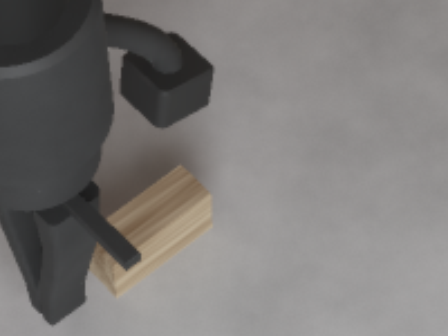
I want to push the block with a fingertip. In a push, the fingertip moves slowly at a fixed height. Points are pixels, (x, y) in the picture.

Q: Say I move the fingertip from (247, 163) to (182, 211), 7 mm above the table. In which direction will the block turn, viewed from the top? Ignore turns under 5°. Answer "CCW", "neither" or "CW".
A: neither
